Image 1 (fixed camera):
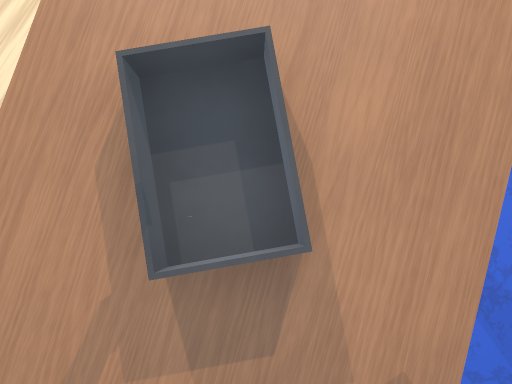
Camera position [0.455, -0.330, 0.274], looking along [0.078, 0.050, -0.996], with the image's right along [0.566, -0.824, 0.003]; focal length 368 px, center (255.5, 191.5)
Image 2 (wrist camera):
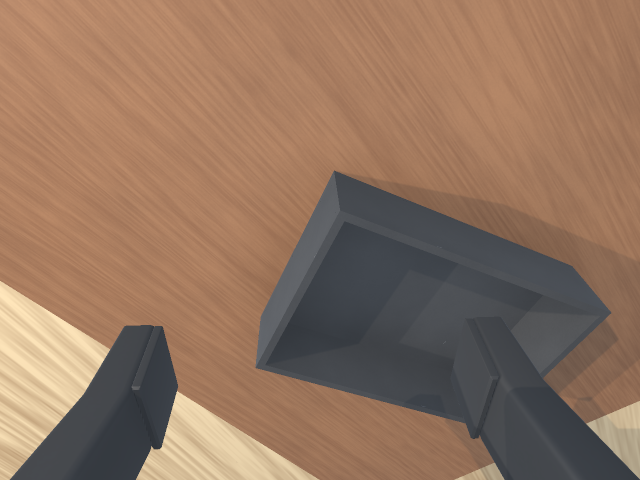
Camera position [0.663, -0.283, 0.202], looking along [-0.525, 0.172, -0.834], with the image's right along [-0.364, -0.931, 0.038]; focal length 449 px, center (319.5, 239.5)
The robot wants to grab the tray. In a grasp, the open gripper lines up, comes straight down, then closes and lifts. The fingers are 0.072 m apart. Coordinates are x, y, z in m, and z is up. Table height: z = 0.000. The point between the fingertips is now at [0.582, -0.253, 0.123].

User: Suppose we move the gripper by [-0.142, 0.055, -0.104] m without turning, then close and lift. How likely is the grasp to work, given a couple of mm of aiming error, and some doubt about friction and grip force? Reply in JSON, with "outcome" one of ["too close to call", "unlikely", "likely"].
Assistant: {"outcome": "unlikely"}

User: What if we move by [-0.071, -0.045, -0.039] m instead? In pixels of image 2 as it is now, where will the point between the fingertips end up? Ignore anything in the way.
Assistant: [486, 359]

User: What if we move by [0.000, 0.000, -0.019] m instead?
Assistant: [313, 301]

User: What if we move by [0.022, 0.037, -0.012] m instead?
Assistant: [151, 305]

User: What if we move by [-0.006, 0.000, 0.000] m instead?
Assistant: [324, 368]

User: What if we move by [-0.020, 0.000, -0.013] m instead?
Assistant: [338, 361]

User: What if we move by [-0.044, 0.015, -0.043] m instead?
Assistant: [317, 351]

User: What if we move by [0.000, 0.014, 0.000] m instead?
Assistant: [266, 367]
